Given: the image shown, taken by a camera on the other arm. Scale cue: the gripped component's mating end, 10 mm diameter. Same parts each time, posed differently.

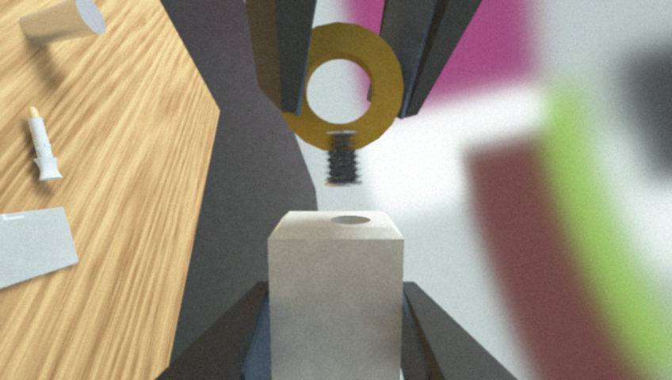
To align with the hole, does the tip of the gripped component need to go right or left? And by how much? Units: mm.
right, 2 mm
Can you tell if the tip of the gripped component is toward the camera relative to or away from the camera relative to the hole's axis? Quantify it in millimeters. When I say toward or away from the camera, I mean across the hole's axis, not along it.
toward, 1 mm

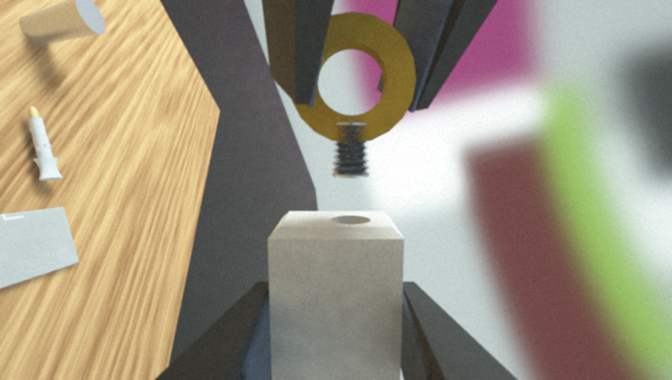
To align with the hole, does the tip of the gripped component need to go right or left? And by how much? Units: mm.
0 mm
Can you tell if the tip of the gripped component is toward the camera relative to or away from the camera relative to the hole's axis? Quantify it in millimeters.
0 mm

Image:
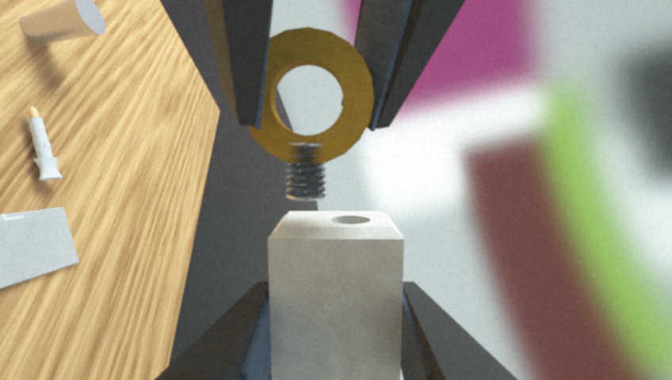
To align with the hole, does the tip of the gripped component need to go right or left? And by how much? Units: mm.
right, 11 mm
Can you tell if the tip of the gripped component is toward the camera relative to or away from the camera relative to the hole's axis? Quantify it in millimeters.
toward, 4 mm

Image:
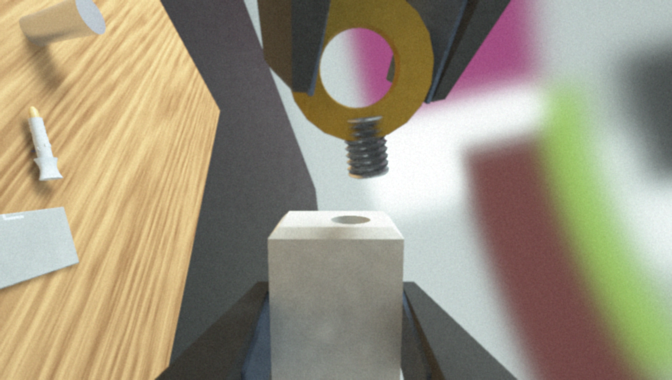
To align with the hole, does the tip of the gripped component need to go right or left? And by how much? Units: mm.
left, 4 mm
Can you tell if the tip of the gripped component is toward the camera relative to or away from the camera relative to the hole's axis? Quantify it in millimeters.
toward, 7 mm
